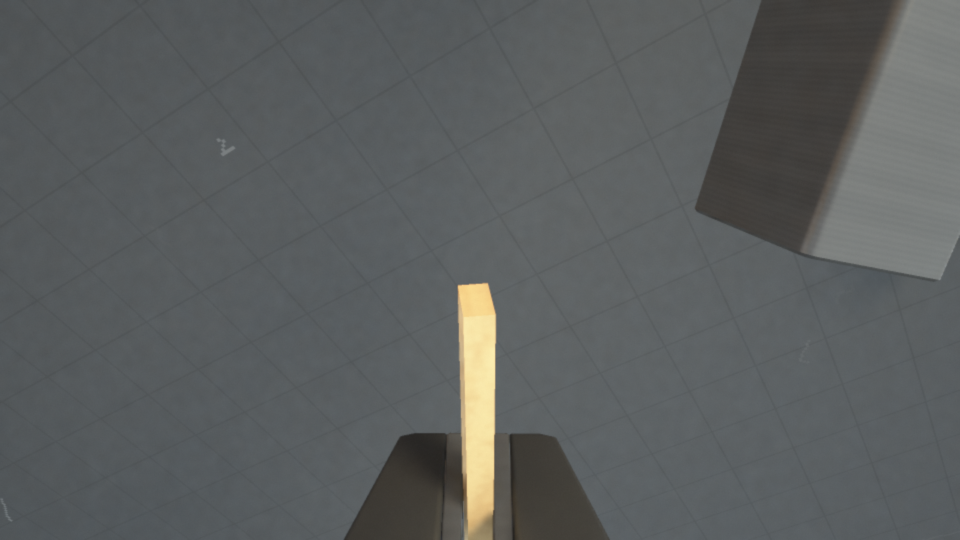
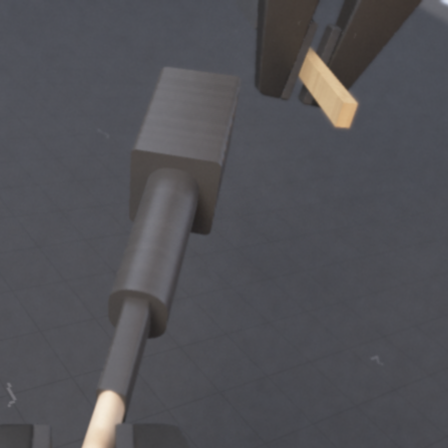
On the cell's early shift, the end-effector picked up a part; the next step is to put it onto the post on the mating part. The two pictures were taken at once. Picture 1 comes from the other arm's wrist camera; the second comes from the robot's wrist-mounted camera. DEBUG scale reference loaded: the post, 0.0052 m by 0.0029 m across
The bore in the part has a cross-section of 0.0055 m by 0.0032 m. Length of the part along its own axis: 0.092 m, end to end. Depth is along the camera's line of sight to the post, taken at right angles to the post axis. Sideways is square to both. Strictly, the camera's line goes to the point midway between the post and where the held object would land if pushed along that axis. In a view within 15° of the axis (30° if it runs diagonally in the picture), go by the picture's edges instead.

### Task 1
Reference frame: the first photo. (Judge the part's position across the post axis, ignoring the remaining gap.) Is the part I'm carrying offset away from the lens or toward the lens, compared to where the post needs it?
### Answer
It's offset away from the lens.
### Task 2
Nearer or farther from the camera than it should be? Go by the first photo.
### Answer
farther
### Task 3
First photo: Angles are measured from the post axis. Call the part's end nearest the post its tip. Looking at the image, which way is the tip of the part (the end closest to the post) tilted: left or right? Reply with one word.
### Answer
left
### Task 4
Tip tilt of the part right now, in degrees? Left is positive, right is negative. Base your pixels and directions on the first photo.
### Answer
+8°
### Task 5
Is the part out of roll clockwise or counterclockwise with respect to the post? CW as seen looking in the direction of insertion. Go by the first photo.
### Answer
Counterclockwise
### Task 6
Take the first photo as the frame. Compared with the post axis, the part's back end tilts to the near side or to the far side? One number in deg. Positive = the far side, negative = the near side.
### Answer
20
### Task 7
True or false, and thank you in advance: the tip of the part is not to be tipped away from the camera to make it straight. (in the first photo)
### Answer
False
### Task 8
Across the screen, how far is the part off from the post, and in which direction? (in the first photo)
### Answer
28.7 mm to the right
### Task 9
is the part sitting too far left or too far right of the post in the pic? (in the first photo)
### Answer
too far right
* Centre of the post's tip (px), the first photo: [476, 299]
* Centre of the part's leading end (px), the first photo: [805, 243]
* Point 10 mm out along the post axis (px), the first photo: [475, 202]
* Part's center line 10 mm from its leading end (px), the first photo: [844, 138]
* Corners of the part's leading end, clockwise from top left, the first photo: [689, 209], [804, 232], [944, 284], [806, 258]
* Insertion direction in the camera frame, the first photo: [0.00, 0.85, 0.53]
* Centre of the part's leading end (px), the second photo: [196, 109]
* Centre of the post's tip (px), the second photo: [346, 115]
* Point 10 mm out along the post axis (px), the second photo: [363, 137]
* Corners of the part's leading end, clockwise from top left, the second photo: [161, 65], [242, 75], [229, 149], [156, 138]
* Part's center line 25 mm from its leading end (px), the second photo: [171, 196]
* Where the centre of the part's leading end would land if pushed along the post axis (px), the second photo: [194, 101]
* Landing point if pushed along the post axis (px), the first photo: [794, 277]
